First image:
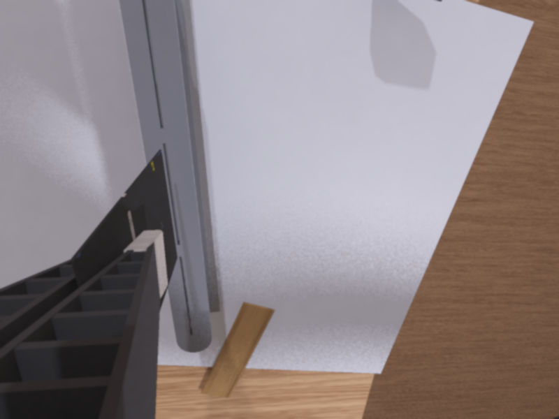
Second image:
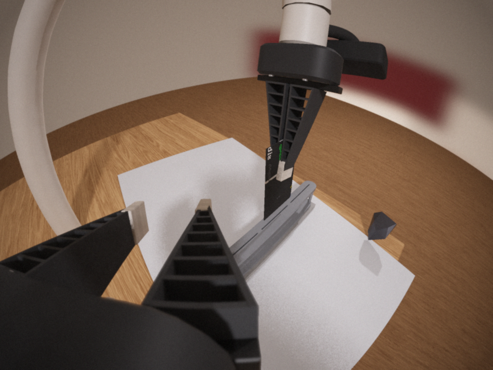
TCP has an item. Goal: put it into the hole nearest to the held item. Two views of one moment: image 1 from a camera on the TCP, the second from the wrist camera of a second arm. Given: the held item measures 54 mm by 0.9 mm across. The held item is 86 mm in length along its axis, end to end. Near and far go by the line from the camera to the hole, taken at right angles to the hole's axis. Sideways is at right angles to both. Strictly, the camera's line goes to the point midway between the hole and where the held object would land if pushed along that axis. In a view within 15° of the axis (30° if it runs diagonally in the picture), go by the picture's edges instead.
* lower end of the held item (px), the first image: (169, 207)
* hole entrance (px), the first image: (171, 197)
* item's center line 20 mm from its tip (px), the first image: (159, 227)
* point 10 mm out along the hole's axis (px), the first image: (169, 206)
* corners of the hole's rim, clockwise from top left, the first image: (162, 145), (165, 145), (179, 243), (177, 244)
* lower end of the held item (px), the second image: (278, 207)
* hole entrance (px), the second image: (275, 216)
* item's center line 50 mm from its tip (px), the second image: (281, 171)
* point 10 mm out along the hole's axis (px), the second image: (276, 210)
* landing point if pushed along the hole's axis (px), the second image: (276, 216)
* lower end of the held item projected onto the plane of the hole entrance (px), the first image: (172, 195)

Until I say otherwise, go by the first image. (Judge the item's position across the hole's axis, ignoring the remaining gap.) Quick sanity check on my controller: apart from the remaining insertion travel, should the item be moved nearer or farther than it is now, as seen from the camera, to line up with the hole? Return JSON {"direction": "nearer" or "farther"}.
{"direction": "farther"}

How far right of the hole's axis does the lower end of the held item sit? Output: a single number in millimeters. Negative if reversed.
0.1

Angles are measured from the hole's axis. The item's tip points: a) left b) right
b

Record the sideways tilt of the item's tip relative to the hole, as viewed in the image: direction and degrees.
Right, 3.9°

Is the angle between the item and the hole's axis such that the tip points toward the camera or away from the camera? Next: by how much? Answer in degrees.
toward, 1.8°
